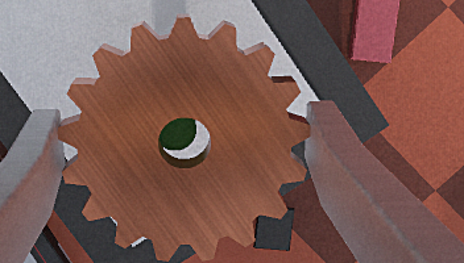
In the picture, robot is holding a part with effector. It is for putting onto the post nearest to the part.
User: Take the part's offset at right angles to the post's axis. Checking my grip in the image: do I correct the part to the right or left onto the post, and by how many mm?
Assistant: Left, 2.2 mm

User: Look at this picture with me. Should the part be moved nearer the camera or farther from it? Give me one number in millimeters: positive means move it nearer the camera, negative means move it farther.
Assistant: -0.7 mm
